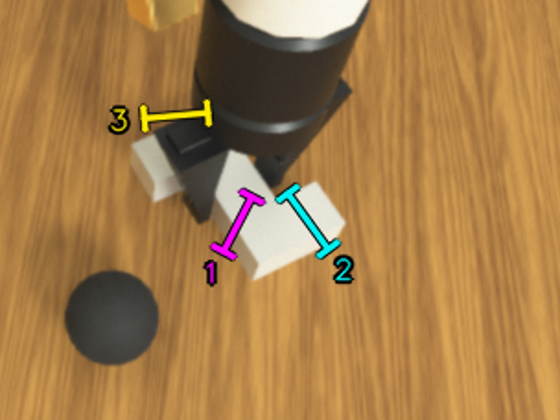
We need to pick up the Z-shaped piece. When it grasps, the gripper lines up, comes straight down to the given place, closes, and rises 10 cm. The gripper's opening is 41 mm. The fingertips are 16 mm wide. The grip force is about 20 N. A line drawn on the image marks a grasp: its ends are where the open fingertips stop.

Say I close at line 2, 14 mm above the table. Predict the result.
It's held firmly, and lifts cleanly.
